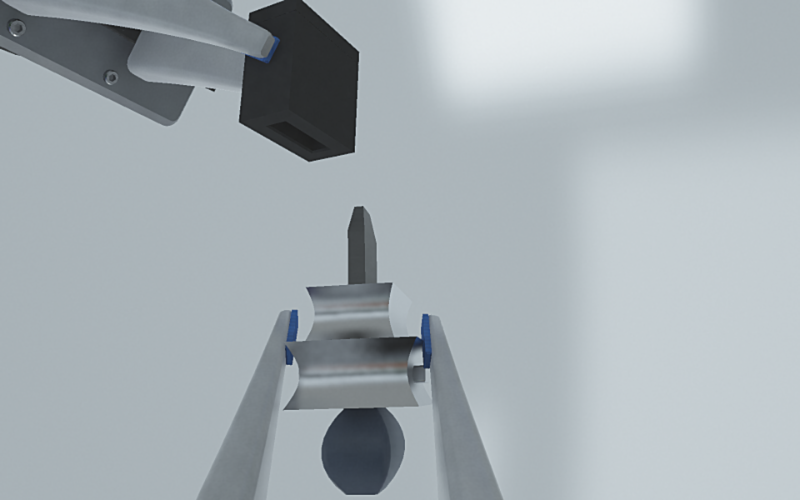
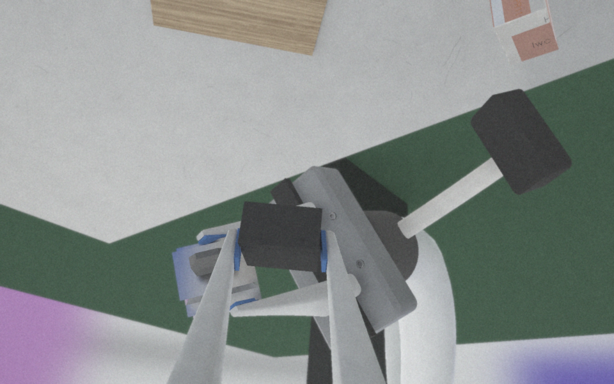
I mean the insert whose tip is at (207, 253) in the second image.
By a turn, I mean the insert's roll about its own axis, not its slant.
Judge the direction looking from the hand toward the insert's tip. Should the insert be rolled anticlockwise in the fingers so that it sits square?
No

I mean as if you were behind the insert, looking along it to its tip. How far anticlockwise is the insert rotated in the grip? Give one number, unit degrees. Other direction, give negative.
13

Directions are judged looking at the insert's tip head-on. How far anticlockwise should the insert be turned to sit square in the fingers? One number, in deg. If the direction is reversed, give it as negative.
13
